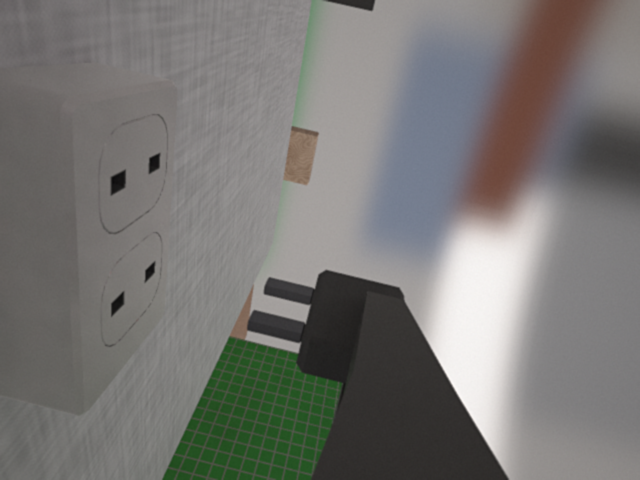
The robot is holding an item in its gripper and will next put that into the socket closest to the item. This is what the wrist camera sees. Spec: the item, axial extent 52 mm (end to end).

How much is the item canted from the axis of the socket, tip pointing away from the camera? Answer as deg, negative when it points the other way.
0
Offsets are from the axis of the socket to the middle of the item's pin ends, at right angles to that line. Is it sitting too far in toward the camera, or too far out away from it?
Too far in toward the camera
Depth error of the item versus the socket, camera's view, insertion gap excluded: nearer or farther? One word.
nearer
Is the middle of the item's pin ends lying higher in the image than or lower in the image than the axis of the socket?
Higher
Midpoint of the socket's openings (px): (135, 286)
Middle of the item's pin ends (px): (258, 301)
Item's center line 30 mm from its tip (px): (342, 322)
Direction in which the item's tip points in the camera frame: [-0.97, -0.23, 0.03]
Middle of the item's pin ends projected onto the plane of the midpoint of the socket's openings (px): (138, 271)
